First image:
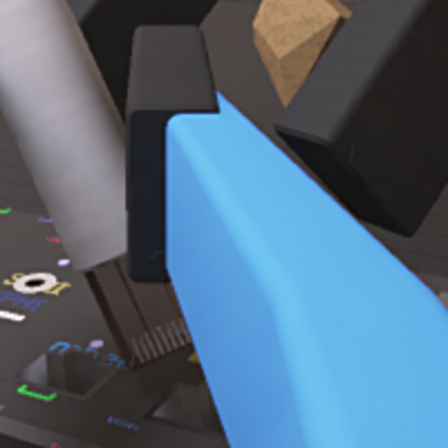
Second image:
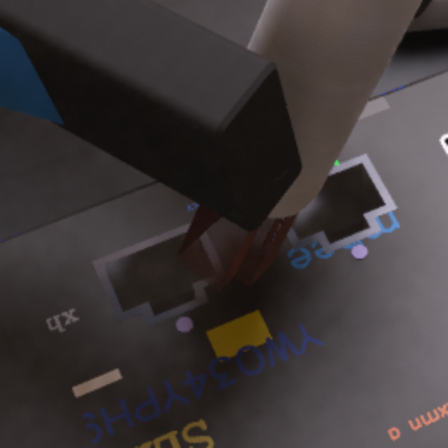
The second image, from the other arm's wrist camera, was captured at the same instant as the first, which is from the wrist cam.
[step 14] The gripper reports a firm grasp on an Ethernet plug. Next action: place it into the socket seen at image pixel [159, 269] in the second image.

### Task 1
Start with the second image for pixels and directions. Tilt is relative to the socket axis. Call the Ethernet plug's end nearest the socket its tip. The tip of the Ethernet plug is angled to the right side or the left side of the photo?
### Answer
It is angled to the left side.
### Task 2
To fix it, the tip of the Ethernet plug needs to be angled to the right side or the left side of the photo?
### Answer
It needs to be angled to the right side.
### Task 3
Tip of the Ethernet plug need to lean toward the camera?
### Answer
No
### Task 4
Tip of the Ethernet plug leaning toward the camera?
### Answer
Yes
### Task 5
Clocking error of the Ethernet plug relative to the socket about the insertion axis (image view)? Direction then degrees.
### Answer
CCW 31 deg
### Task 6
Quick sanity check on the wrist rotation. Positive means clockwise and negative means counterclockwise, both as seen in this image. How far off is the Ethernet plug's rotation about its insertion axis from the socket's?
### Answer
-31°
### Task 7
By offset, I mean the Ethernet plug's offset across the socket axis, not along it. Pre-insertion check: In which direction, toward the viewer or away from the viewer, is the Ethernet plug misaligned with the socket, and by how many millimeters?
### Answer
Toward the viewer, 3 mm
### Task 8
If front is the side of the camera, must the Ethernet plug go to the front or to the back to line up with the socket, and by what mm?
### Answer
To the back, 3 mm.
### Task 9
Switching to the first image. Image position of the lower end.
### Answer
(169,348)
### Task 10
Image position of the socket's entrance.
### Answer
(206,411)
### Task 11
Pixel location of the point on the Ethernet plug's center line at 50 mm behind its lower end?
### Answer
(18,20)
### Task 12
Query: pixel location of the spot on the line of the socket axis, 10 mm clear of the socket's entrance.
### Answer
(201,342)
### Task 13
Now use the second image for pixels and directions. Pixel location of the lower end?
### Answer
(223,250)
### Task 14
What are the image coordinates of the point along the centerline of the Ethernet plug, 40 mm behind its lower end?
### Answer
(338,13)
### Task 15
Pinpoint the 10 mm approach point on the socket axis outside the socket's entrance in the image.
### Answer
(148,229)
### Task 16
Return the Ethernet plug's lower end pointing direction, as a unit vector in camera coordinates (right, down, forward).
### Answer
[-0.38, 0.64, 0.67]
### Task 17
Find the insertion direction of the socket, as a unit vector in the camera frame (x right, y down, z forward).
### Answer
[-0.01, 0.54, 0.84]
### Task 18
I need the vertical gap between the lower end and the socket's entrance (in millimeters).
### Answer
5 mm
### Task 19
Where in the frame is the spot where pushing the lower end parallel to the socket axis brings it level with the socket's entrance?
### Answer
(228,272)
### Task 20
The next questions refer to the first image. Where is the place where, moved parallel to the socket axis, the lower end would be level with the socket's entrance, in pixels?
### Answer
(172,384)
